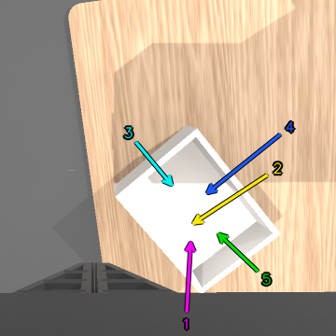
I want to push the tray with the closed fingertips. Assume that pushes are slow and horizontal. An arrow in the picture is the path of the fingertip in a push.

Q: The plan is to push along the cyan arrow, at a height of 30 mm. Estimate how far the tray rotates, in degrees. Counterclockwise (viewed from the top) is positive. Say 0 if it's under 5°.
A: 0
